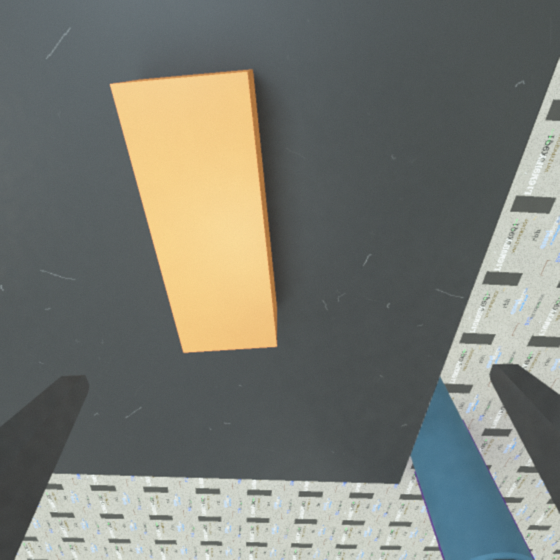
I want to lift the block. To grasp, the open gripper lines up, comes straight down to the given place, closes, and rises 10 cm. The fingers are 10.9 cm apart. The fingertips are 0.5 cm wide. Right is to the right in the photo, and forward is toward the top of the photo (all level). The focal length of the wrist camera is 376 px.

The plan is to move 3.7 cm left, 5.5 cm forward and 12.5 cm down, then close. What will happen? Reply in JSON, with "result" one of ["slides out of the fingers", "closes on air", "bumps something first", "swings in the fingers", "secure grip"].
{"result": "secure grip"}
